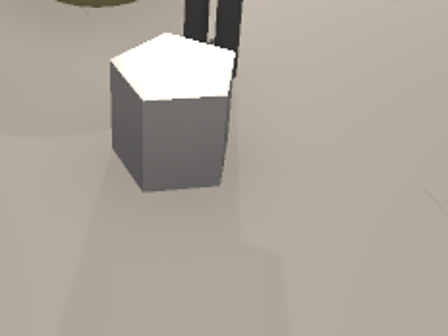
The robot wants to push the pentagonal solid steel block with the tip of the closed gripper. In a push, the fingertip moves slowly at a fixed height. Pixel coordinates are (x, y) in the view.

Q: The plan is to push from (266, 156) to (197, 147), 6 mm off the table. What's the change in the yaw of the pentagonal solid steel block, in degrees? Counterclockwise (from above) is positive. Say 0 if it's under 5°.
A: 0
